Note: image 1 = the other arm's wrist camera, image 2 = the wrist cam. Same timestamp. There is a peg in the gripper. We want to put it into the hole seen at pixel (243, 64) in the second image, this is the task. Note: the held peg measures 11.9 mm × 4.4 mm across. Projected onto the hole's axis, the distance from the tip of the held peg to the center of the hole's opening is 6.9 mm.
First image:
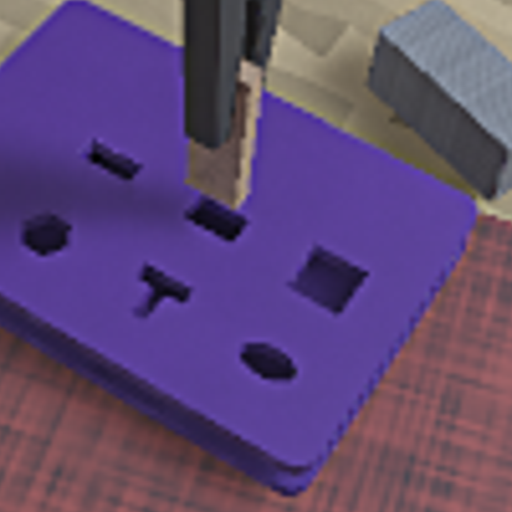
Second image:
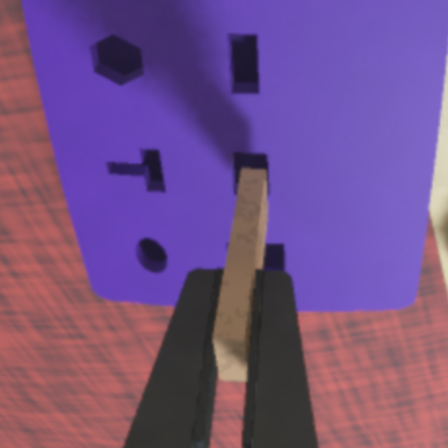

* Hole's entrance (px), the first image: [110, 160]
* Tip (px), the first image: [216, 189]
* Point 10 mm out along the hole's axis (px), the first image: [111, 129]
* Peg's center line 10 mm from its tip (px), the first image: [219, 159]
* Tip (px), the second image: [255, 192]
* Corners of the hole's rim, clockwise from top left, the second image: [227, 33], [256, 34], [259, 94], [231, 93]
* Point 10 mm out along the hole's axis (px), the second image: [238, 96]
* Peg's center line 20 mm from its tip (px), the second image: [244, 271]
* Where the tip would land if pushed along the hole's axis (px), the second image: [257, 169]
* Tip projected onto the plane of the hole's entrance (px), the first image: [213, 210]

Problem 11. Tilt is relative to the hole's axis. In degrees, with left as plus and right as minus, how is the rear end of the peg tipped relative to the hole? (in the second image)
+2°

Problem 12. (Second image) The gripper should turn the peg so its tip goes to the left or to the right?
So the tip goes to the left.

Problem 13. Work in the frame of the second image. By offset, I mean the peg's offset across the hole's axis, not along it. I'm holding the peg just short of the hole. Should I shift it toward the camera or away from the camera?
I should shift it toward the camera.

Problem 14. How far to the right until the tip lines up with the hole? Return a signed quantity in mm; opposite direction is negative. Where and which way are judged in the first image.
-21.9

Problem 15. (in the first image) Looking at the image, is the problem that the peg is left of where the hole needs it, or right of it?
It's right of it.
